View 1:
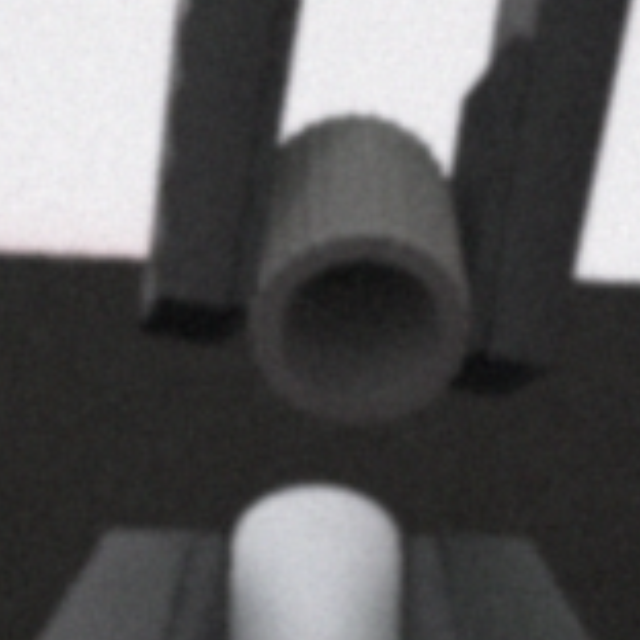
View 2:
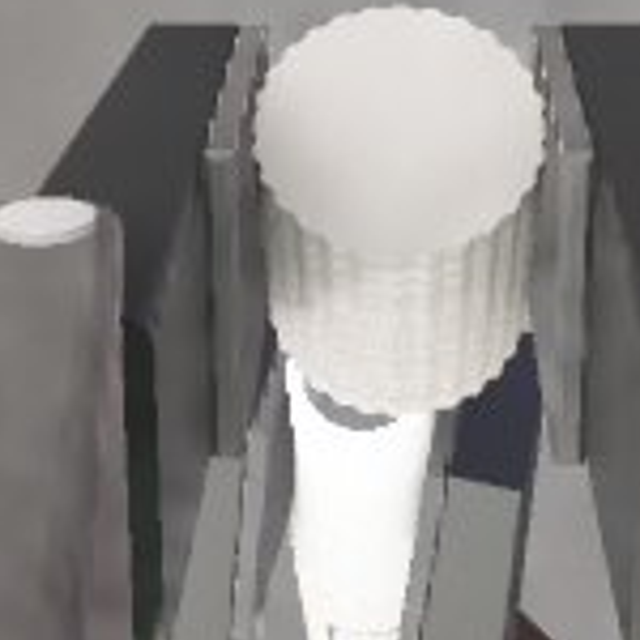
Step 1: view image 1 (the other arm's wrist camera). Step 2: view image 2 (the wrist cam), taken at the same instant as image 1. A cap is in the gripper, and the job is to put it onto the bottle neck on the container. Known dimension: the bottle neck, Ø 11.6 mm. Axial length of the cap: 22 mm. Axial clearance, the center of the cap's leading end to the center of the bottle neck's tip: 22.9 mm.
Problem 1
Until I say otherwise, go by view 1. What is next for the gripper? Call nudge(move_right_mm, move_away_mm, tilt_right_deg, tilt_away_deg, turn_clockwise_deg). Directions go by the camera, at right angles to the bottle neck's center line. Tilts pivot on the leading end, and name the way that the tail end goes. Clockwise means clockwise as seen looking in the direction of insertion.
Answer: nudge(-3.2, 1.7, 2, -6, 0)
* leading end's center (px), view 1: (360, 332)
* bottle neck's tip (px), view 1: (316, 547)
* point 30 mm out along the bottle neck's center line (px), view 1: (320, 297)
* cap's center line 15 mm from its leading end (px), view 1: (354, 241)
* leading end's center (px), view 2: (398, 298)
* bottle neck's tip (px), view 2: (361, 372)
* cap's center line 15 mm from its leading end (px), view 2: (398, 186)
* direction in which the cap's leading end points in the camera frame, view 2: [0.04, 0.53, 0.85]
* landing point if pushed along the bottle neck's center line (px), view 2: (396, 402)
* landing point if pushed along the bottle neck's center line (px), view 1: (362, 529)
